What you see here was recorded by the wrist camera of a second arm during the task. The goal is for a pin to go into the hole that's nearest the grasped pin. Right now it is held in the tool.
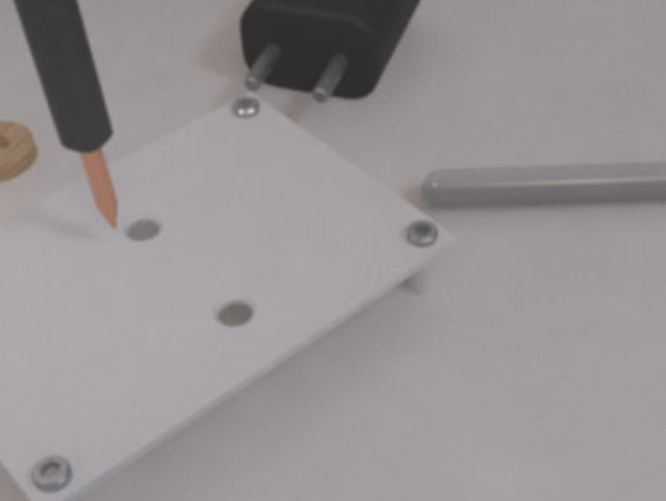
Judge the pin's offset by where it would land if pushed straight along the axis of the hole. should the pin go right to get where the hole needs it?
yes
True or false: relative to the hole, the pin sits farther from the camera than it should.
False
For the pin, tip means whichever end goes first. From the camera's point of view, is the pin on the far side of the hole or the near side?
The near side
